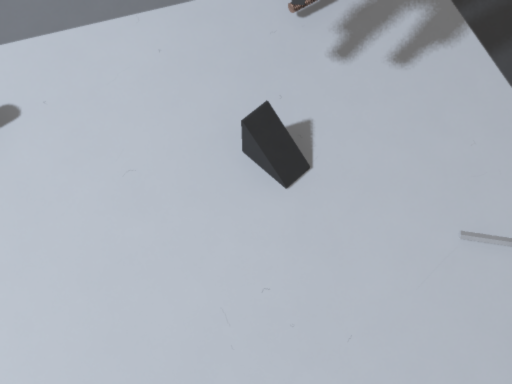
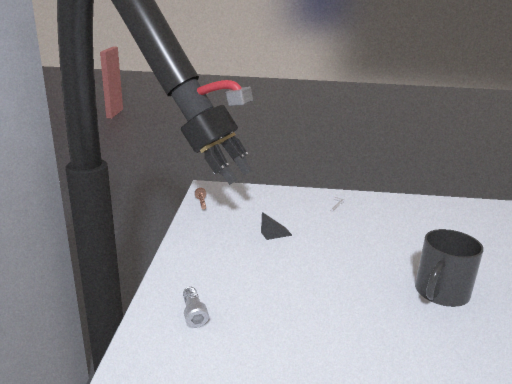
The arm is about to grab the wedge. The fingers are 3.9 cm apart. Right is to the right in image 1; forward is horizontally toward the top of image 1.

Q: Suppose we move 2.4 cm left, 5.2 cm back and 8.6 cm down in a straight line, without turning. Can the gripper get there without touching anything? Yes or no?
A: No
